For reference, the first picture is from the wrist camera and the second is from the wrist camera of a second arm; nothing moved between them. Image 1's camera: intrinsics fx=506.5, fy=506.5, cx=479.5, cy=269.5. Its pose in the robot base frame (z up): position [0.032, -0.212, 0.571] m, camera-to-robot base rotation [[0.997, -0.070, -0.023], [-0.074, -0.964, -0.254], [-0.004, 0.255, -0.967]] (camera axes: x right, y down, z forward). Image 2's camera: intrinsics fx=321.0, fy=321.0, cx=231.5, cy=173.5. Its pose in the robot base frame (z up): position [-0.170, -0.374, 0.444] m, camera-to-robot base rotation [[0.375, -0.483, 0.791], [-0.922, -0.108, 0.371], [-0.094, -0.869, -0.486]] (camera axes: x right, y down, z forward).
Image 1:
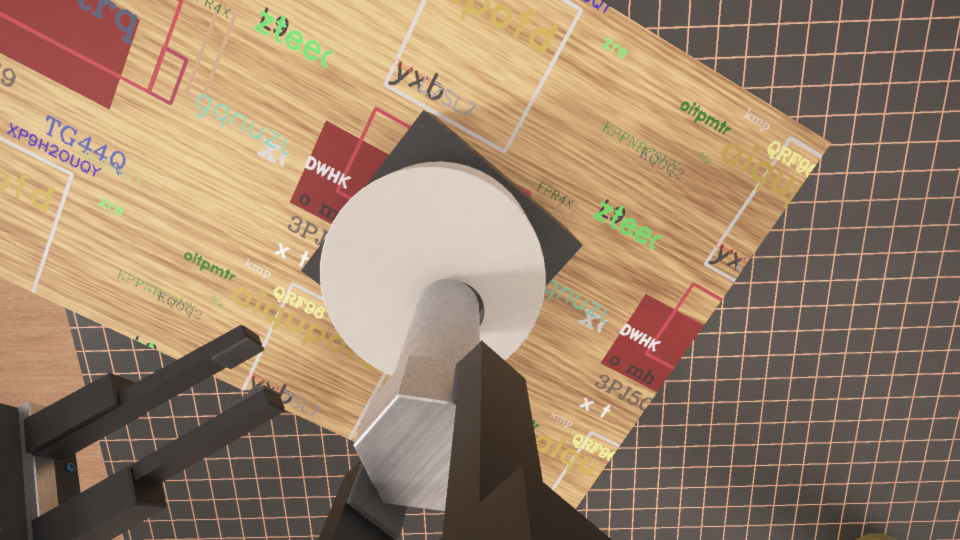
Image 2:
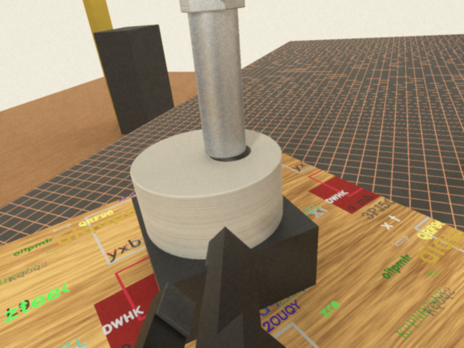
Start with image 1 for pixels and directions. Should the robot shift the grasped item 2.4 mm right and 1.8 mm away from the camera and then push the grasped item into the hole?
Yes. It's already straight, so go ahead.
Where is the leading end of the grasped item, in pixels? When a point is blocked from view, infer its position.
[448, 307]
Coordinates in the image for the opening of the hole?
[452, 311]
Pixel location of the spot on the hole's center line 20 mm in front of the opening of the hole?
[450, 326]
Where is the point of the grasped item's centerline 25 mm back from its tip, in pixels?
[445, 328]
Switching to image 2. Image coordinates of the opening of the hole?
[230, 152]
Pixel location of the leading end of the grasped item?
[225, 151]
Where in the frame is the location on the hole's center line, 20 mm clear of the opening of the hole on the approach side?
[227, 124]
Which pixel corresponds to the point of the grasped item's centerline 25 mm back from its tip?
[222, 116]
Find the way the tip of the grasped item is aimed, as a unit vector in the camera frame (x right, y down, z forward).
[0.07, 0.87, 0.48]
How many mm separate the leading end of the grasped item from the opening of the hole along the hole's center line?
1.4 mm
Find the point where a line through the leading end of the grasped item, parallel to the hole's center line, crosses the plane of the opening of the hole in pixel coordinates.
[225, 152]
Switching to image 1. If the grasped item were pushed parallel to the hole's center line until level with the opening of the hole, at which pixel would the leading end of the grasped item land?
[448, 306]
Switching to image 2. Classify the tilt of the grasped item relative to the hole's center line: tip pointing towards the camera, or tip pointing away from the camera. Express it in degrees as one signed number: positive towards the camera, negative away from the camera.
0
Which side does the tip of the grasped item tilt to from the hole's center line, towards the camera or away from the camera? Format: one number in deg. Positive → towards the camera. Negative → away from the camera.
0
